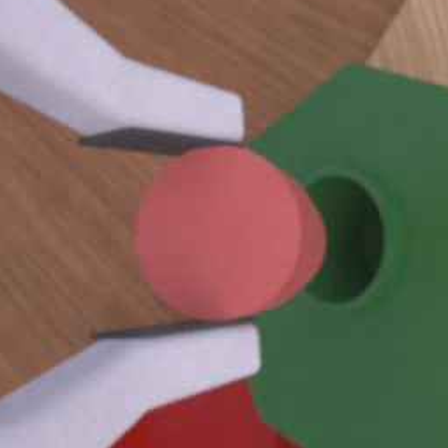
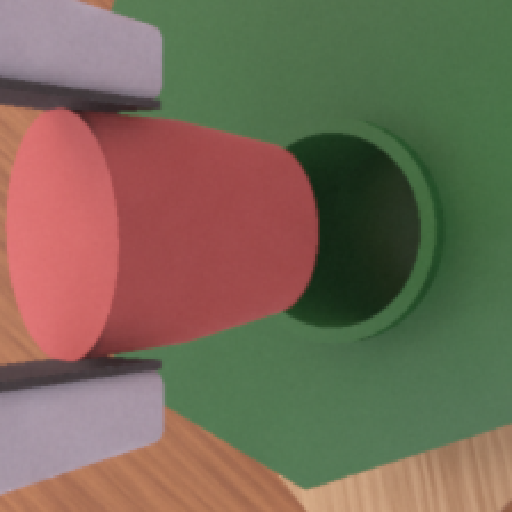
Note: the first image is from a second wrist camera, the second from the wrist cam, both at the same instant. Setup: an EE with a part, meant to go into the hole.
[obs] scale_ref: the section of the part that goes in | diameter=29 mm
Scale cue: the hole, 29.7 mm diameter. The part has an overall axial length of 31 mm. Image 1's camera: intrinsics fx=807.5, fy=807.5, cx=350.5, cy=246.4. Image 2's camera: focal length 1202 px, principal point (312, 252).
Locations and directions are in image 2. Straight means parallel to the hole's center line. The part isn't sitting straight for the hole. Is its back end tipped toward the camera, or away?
Away

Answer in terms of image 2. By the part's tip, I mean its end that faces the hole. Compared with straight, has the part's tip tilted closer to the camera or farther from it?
Closer to the camera.

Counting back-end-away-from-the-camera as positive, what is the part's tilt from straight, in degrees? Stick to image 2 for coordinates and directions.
26 degrees

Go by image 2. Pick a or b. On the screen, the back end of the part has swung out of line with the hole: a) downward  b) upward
a

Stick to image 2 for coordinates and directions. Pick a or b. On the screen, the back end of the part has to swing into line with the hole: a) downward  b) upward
b

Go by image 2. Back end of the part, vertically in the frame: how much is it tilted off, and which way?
2°, down
